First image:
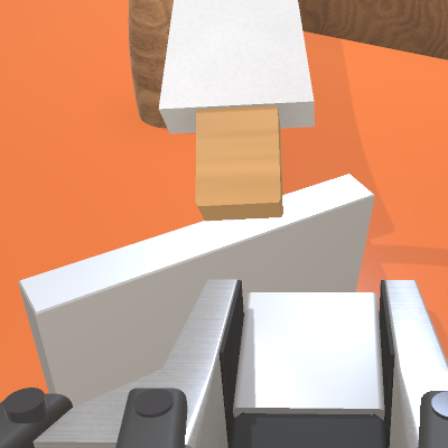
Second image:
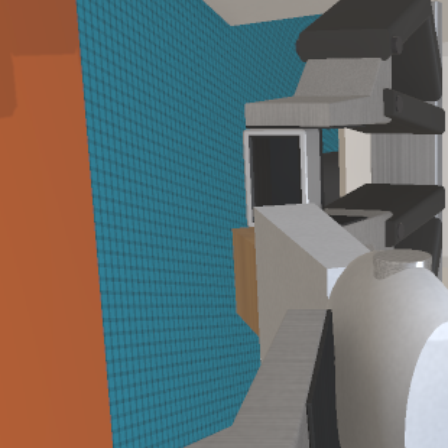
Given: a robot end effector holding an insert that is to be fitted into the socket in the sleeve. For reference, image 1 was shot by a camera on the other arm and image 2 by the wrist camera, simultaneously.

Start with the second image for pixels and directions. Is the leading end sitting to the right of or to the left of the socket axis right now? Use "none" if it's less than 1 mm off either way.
none
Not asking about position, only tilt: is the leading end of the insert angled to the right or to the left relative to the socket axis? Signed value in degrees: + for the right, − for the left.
-26
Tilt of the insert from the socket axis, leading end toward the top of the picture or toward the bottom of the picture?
Up
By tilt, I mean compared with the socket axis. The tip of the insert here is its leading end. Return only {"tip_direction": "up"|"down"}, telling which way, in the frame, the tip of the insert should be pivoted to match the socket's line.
{"tip_direction": "down"}
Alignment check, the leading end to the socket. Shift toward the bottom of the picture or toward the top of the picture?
Up
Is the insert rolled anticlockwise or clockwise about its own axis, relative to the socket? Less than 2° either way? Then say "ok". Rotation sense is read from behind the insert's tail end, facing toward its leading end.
ok
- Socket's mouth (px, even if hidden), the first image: (312, 316)
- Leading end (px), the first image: (240, 212)
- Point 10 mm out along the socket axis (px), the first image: (313, 275)
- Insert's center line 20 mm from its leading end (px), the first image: (239, 125)
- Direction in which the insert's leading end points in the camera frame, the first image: [0.04, 0.96, -0.28]
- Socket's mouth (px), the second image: (275, 179)
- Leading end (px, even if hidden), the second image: (255, 268)
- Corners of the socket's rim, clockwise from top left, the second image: (251, 138), (297, 138), (300, 219), (254, 219)
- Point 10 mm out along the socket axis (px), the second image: (267, 183)
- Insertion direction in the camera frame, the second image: [-0.01, -0.21, 0.98]
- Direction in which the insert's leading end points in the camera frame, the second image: [-0.45, -0.24, 0.86]
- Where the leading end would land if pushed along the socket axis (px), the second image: (279, 246)
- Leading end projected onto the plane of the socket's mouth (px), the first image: (226, 315)
